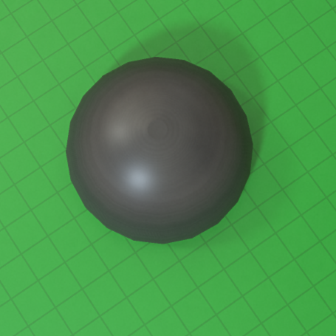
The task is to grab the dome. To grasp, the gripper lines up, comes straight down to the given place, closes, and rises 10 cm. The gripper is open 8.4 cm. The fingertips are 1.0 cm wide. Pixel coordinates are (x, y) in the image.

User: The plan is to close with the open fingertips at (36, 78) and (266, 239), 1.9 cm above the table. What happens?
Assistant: It slips out of the fingers as they lift.
